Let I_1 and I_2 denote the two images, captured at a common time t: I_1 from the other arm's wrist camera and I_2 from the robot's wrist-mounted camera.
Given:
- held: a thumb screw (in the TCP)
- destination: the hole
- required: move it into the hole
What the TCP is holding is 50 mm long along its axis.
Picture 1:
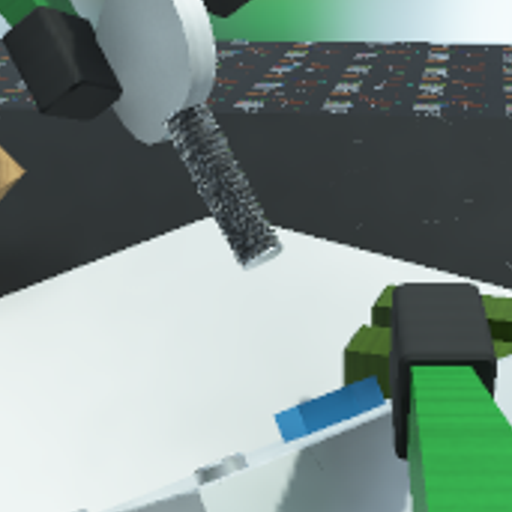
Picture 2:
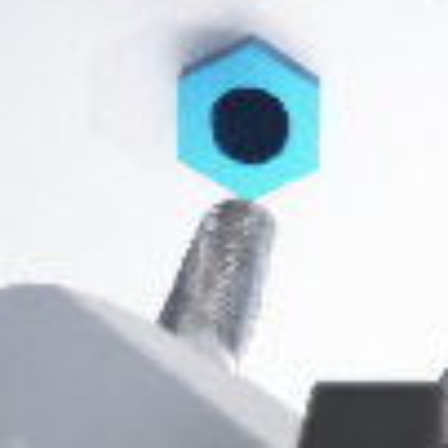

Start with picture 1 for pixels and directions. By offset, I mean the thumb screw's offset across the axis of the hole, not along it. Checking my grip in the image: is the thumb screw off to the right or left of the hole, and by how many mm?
Left, 1.2 mm
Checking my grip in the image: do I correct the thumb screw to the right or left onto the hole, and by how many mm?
Right, 1.2 mm
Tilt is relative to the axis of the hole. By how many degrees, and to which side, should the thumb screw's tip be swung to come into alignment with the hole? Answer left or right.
7 degrees, left
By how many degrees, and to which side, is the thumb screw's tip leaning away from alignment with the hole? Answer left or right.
7 degrees, right
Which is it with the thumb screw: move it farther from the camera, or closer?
Move it farther from the camera, 2.5 mm.
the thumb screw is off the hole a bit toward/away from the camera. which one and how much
toward, 2.5 mm
